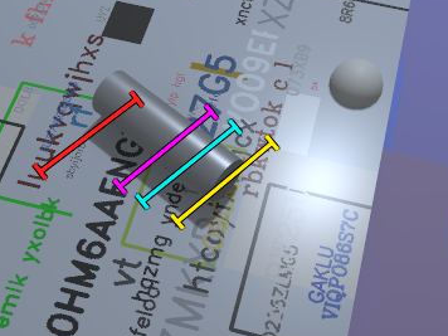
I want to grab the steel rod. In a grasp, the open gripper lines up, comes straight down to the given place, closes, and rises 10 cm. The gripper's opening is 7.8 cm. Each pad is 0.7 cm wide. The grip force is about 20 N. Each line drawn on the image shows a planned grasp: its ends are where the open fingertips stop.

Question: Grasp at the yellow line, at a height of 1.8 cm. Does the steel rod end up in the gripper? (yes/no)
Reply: no
